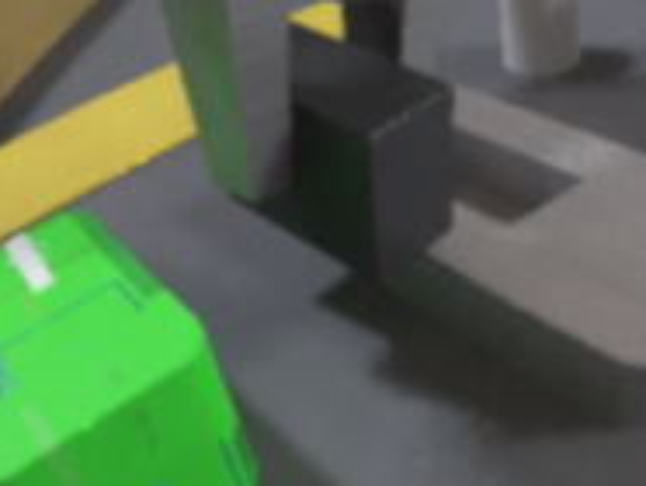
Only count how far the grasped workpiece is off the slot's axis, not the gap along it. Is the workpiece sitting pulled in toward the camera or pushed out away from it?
Pulled in toward the camera, 16 mm.
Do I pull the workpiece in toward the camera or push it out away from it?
Push it out away from the camera, 16 mm.
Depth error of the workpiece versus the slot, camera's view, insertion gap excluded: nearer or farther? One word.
nearer
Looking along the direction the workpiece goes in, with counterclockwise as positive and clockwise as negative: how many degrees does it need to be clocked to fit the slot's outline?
-7.7°
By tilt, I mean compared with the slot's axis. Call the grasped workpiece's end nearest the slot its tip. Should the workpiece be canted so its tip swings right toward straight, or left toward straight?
Right
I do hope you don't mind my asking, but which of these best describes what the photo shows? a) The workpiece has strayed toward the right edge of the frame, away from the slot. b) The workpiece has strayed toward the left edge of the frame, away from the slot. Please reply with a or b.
b
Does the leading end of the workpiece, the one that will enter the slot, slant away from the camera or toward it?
away
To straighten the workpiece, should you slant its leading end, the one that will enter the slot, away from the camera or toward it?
toward
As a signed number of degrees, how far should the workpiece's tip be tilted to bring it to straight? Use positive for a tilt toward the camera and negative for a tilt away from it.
+7.2°
